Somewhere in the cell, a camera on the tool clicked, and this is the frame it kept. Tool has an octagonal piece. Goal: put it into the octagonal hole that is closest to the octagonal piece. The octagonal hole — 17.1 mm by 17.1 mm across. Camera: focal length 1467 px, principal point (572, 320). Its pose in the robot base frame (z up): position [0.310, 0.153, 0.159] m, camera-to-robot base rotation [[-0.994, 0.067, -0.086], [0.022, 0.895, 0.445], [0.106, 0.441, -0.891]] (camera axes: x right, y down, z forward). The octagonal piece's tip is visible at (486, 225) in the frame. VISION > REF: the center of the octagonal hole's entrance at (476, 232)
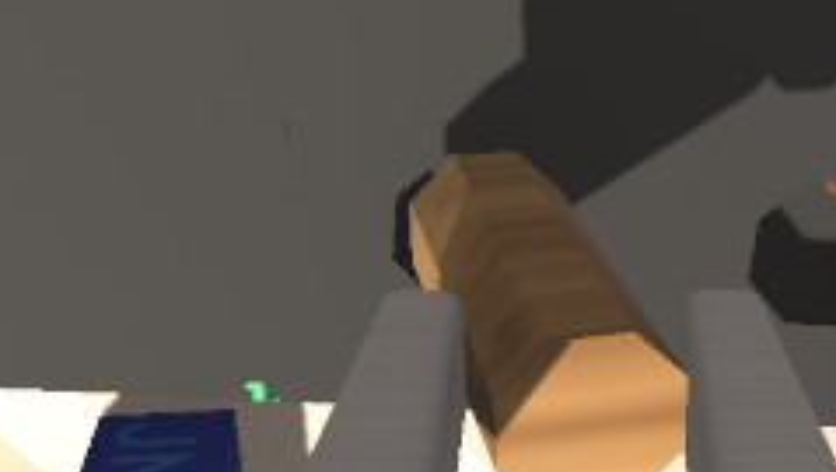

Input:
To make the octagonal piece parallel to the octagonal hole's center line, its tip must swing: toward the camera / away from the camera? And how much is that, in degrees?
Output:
away, 1°
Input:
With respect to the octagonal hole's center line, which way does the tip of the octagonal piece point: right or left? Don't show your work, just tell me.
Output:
left
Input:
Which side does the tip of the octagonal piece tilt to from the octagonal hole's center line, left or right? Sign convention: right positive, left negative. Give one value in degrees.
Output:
-8
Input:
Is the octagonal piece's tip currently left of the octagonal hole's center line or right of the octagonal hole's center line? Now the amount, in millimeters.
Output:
right, 1.1 mm
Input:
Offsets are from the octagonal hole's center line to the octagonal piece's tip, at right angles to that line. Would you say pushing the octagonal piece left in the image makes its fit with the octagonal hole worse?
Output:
No
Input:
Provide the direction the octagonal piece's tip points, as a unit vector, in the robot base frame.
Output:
[0.15, -0.01, -0.99]
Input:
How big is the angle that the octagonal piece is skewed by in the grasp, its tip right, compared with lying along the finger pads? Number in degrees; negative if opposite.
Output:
-15
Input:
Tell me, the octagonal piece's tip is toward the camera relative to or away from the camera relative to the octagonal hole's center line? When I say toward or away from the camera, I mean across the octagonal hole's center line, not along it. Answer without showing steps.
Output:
toward
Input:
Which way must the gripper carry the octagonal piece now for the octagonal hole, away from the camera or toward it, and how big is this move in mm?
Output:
Away from the camera, 4.8 mm.
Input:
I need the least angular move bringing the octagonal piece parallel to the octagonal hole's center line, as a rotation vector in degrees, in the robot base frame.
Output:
[0, 8, 0]
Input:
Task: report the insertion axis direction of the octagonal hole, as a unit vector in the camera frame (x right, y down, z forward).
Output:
[-0.11, -0.44, 0.89]
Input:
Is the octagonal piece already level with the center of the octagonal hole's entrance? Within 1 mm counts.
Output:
no
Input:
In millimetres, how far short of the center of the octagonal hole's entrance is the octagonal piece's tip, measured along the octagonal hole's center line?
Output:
9.9 mm
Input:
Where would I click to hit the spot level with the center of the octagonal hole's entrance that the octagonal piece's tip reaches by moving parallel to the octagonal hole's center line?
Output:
(481, 189)
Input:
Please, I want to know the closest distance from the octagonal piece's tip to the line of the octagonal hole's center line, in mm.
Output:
4.9 mm
